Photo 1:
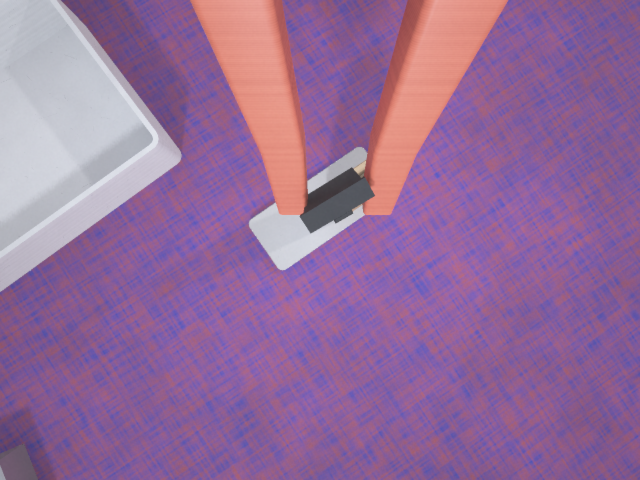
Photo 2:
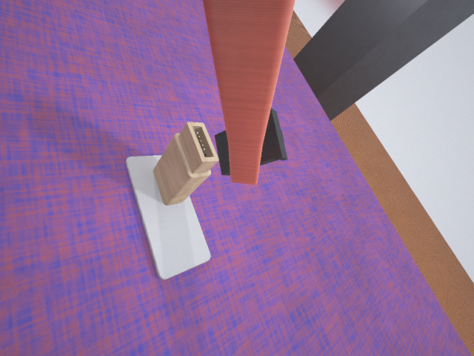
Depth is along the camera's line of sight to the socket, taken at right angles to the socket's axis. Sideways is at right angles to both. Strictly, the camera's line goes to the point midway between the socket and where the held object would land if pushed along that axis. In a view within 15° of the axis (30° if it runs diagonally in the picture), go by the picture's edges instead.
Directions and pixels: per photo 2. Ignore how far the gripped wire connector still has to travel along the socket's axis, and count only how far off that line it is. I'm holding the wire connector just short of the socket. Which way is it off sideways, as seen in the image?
Right.

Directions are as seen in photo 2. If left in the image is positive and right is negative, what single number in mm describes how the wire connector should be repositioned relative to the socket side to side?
+10.6 mm

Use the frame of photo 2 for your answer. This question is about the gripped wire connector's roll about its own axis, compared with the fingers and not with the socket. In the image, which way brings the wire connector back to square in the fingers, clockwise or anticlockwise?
clockwise

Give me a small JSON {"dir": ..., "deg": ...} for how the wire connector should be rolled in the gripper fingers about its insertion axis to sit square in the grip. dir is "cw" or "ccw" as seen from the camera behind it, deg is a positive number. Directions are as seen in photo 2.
{"dir": "cw", "deg": 32}

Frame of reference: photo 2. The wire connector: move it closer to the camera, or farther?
Farther

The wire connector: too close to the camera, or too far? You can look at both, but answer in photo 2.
Too close

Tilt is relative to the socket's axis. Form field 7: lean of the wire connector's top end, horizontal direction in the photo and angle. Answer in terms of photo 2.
Right, 21°

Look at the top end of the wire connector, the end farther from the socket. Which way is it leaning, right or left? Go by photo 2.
Right

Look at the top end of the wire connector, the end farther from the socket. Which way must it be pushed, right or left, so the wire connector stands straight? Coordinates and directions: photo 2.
Left

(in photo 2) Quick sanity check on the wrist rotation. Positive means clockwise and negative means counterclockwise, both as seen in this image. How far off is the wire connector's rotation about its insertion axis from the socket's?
3°

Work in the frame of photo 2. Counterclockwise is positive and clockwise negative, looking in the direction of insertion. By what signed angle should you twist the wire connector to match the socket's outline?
+3°
